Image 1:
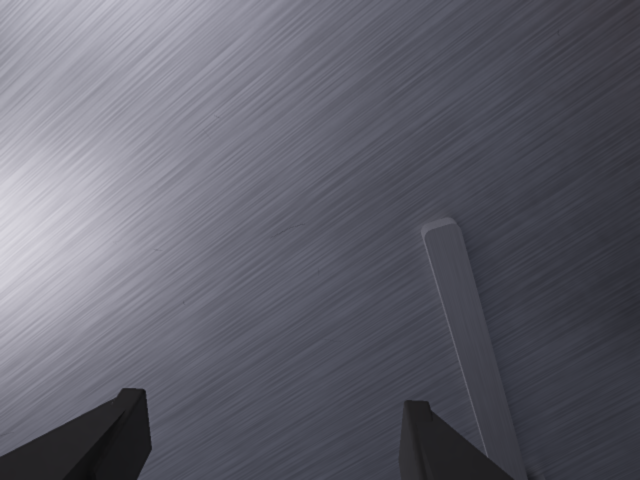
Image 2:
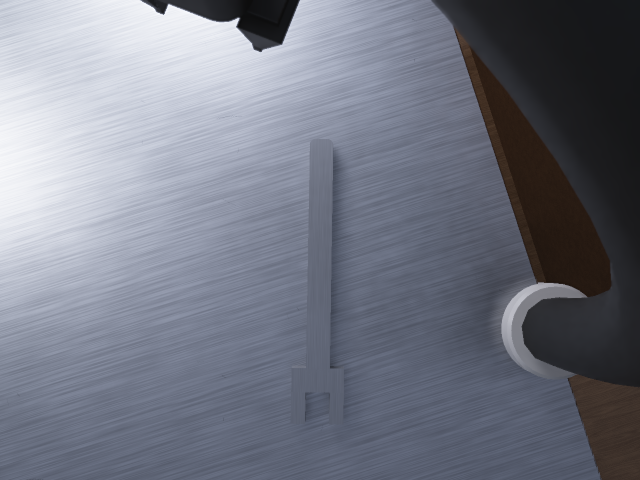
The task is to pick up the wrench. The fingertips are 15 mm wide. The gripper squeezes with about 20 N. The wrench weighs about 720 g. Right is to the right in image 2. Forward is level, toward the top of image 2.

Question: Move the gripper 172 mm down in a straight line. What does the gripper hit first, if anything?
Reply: Nothing
